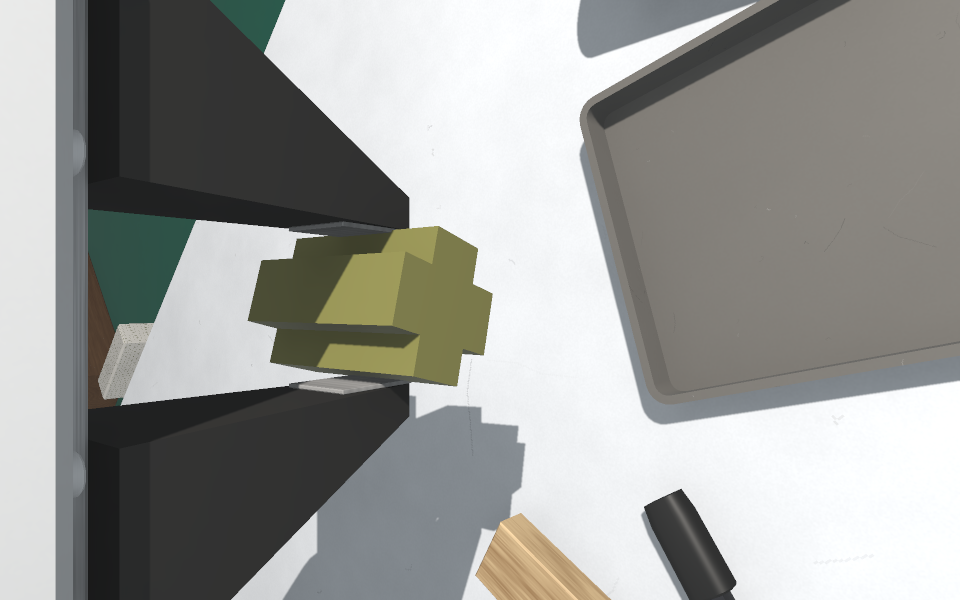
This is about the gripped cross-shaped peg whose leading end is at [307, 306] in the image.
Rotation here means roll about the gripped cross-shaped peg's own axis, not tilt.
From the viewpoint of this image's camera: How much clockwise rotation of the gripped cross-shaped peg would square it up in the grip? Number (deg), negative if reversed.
-15
